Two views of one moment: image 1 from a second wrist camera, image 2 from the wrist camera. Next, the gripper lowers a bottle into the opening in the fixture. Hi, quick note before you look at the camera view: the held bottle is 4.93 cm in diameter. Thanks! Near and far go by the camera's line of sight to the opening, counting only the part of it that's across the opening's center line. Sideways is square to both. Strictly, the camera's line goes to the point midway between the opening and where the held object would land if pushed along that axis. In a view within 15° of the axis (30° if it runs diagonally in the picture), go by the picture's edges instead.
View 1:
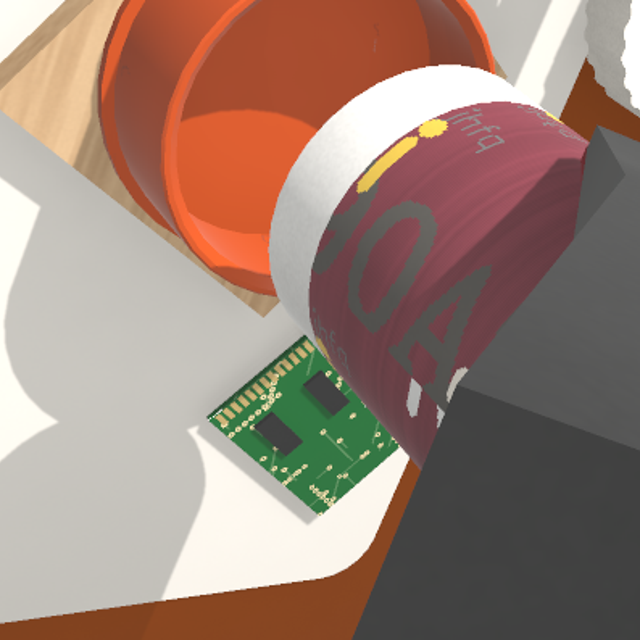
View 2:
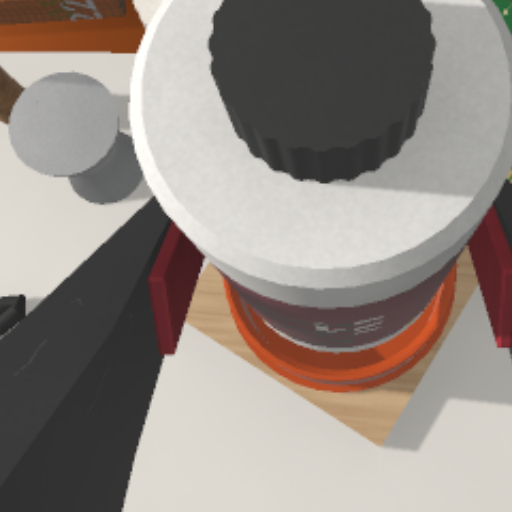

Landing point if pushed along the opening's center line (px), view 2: [341, 267]
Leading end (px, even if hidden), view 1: [410, 211]
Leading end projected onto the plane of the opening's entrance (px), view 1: [336, 142]
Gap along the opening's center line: 24.1 mm
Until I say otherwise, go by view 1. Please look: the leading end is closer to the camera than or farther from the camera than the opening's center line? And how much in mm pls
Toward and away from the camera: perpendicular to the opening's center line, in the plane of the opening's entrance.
Closer, 0.8 mm
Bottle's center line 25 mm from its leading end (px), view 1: [501, 295]
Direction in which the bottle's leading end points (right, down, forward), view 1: [-0.59, -0.57, 0.57]
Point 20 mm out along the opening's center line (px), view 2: [337, 246]
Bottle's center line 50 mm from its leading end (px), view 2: [334, 189]
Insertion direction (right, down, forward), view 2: [0.02, 0.22, 0.97]
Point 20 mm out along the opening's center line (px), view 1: [405, 196]
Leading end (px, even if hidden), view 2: [339, 248]
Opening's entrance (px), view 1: [344, 140]
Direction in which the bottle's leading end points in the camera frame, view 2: [0.02, 0.22, 0.97]
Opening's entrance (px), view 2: [339, 262]
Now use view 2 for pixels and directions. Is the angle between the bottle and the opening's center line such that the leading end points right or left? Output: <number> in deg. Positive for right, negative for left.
0
